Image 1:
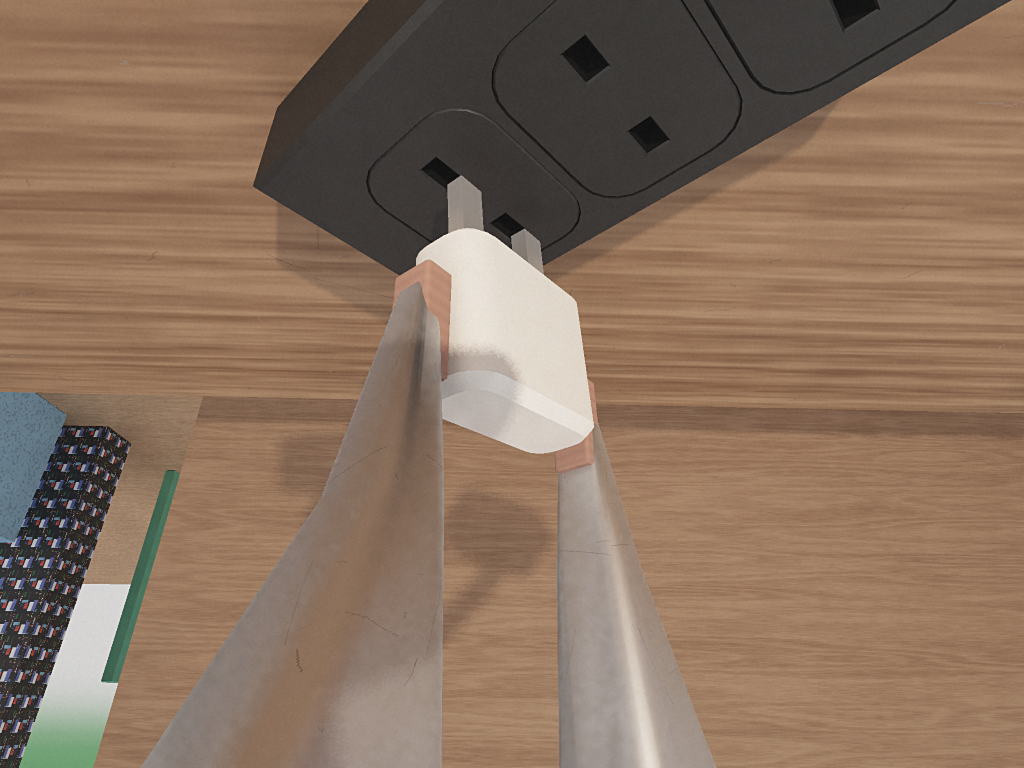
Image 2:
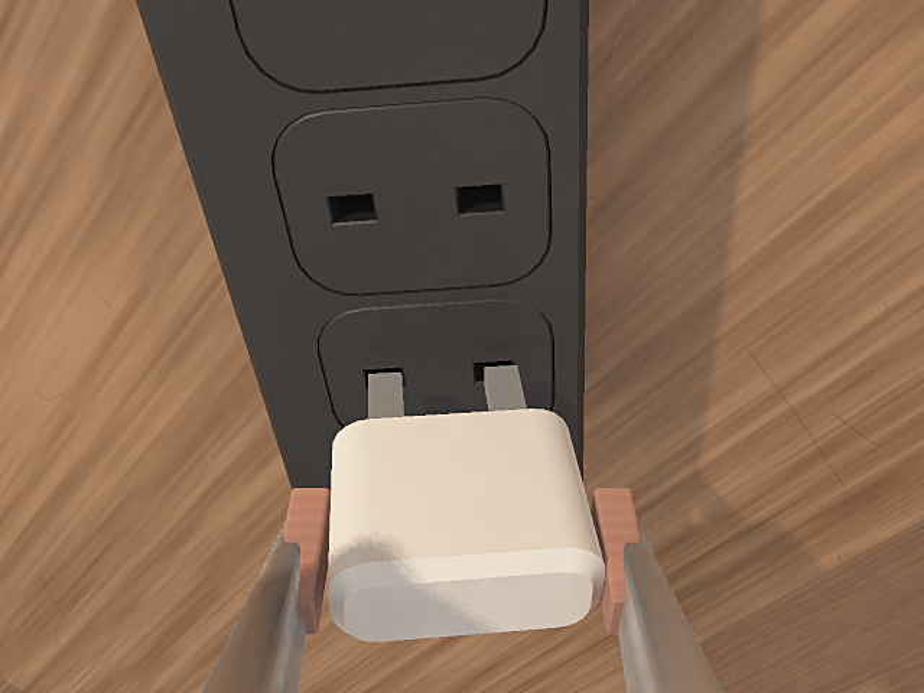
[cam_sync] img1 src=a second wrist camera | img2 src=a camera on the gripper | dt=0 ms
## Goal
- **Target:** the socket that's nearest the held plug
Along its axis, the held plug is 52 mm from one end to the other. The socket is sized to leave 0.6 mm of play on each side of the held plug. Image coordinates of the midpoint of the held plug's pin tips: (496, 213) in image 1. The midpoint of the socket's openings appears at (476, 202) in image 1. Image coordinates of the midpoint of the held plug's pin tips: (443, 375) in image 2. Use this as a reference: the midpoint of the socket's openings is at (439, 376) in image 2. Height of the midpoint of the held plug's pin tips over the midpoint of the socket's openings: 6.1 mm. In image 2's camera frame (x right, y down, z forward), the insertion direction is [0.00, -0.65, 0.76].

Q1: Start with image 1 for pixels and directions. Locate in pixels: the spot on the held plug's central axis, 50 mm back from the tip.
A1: (512, 416)

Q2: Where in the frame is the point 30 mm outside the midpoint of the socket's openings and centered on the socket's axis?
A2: (470, 306)

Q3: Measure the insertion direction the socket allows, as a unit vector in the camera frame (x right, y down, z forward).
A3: [0.01, -0.87, 0.49]

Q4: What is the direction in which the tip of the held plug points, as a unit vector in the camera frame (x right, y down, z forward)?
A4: [-0.07, -0.89, 0.44]

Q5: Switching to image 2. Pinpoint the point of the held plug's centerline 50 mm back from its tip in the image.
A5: (468, 596)

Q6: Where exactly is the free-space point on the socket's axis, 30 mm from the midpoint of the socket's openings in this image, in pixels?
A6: (436, 492)

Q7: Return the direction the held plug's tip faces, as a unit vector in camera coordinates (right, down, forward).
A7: [-0.09, -0.62, 0.78]

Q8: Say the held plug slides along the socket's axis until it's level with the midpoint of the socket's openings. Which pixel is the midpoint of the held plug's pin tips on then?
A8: (443, 355)

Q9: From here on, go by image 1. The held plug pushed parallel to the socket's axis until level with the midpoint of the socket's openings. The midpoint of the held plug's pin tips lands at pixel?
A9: (497, 194)

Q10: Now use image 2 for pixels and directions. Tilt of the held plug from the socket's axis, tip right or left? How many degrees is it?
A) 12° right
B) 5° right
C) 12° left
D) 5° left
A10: D

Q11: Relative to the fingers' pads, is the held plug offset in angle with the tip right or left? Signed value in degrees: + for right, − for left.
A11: -5

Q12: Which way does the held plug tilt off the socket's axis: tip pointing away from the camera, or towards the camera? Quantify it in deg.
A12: Away, 2°

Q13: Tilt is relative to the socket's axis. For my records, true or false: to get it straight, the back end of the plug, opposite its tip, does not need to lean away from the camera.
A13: False

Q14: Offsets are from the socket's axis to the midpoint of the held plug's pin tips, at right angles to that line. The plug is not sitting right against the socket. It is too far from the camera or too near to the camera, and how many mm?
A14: Too near to the camera, by 5.6 mm.

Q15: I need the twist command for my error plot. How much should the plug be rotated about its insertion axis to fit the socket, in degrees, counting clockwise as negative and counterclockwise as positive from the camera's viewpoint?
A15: 5°

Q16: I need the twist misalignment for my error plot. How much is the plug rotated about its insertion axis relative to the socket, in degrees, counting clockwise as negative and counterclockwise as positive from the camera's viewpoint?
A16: -5°
